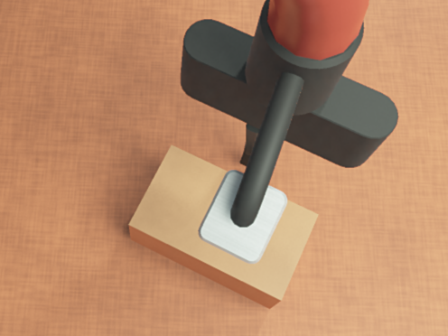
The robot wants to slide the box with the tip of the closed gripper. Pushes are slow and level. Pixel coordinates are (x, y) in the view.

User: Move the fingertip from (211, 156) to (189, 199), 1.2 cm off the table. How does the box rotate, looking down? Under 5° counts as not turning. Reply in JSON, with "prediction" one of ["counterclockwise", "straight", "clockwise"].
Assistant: {"prediction": "counterclockwise"}
